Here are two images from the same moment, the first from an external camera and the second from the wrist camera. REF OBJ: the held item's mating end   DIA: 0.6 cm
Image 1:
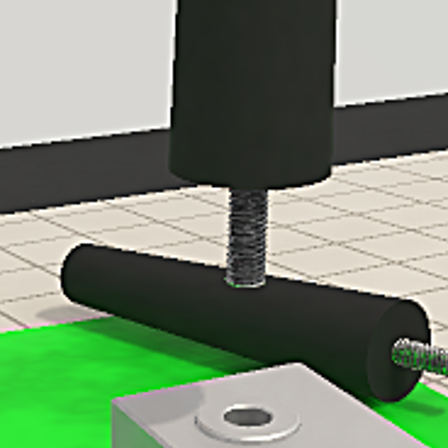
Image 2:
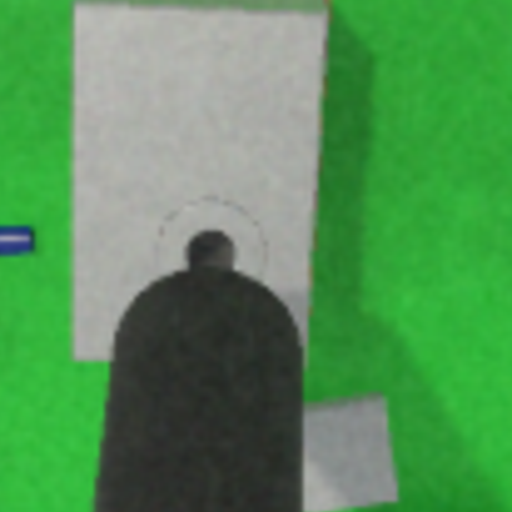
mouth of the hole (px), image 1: (247, 415)
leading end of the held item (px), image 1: (245, 281)
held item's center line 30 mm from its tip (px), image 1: (253, 81)
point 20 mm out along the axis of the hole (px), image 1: (251, 292)
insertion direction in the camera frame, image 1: [-0.01, 0.93, 0.36]
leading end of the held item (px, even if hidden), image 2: (210, 313)
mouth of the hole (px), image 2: (211, 255)
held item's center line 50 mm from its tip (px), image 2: (200, 469)
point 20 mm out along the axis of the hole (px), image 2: (209, 298)
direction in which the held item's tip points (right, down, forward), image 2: [0.01, -0.42, 0.91]
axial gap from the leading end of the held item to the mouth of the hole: 21.2 mm
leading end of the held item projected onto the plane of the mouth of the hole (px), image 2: (211, 267)
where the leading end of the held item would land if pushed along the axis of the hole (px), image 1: (241, 411)
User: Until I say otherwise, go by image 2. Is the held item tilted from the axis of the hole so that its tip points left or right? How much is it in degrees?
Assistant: right, 1 degree
